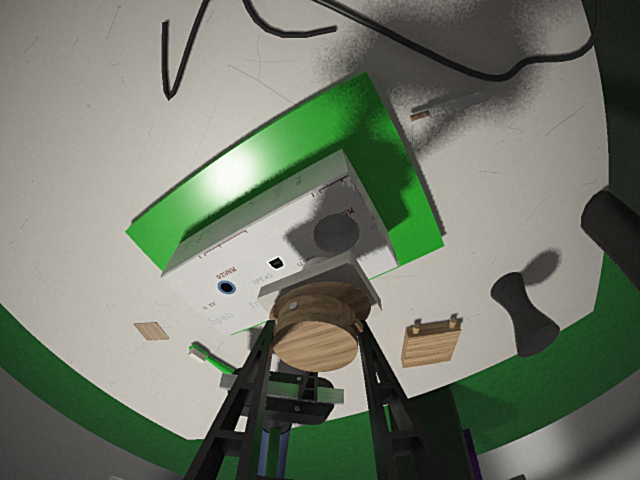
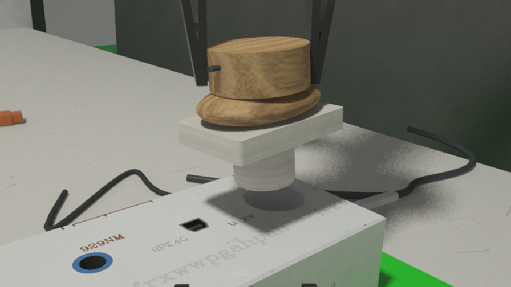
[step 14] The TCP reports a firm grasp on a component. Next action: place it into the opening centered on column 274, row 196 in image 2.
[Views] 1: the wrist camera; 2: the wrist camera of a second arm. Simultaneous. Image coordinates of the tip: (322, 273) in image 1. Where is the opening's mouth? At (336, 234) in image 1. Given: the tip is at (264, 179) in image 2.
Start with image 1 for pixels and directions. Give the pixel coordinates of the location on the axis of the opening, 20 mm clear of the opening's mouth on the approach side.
(338, 254)

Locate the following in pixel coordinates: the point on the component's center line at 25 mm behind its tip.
(319, 301)

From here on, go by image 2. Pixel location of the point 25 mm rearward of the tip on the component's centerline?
(261, 123)

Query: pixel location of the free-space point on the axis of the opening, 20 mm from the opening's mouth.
(276, 157)

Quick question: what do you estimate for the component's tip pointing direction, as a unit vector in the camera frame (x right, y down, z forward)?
[0.06, 0.94, 0.33]

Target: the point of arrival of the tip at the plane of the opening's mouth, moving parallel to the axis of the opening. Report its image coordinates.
(263, 214)

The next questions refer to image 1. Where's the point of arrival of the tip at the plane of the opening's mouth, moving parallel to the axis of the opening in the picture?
(322, 256)

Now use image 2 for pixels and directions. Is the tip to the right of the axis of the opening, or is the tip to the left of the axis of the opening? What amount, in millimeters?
4.6 mm left

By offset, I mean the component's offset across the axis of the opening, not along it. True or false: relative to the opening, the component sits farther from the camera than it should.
False

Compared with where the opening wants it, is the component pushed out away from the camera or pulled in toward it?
Pulled in

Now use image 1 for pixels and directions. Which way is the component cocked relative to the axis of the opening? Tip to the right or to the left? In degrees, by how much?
4.7° right

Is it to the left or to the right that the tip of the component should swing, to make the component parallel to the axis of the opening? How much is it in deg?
4.7° left
